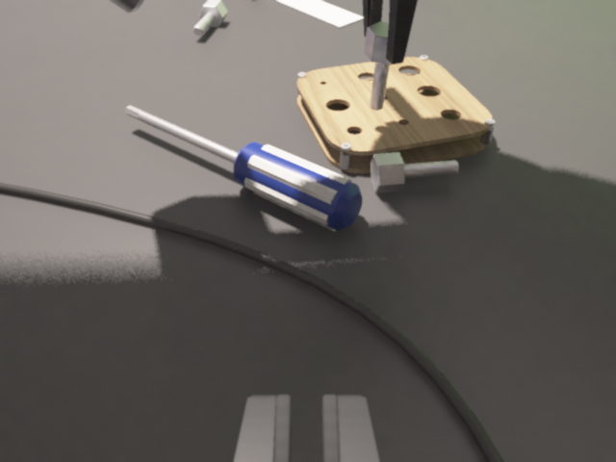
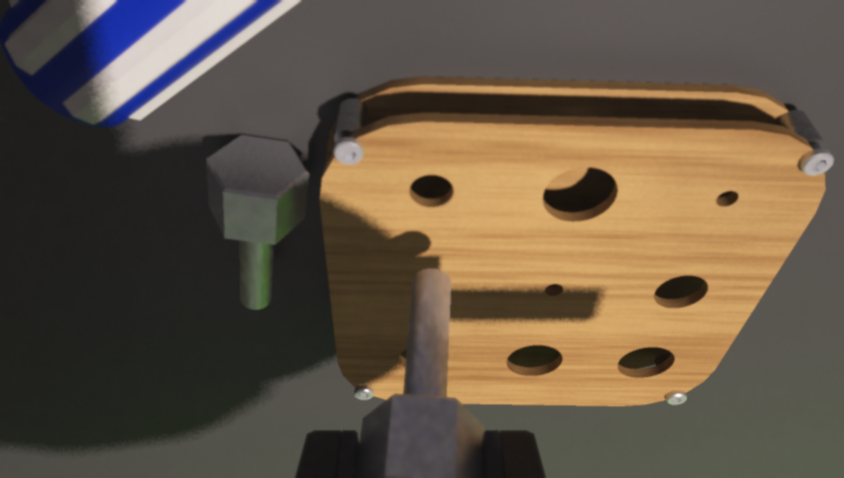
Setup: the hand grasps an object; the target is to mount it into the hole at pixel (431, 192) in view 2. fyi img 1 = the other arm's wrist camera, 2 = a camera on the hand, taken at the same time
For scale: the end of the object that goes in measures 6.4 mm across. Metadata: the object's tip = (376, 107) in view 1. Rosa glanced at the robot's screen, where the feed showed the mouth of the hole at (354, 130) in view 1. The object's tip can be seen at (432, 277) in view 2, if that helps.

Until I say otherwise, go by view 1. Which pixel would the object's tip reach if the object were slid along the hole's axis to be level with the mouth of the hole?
(374, 126)
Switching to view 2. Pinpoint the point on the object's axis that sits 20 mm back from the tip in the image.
(425, 384)
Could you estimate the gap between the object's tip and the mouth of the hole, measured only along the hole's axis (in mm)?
9.9
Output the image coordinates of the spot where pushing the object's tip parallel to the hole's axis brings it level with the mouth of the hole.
(431, 235)
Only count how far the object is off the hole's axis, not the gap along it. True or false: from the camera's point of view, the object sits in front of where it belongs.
False
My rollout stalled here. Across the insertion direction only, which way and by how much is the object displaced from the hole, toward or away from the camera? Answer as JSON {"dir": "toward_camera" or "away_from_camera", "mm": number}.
{"dir": "away_from_camera", "mm": 10.3}
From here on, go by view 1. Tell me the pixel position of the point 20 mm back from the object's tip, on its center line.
(381, 68)
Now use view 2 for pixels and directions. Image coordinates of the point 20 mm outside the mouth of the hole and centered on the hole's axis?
(432, 285)
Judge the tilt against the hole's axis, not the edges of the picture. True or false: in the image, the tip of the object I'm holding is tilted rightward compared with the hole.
True
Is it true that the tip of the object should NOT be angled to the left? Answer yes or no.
no
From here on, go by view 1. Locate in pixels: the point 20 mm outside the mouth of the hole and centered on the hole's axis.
(356, 91)
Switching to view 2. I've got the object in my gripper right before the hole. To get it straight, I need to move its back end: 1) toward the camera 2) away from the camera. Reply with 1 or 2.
1
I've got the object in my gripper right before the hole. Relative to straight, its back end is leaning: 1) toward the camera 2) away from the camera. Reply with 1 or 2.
2
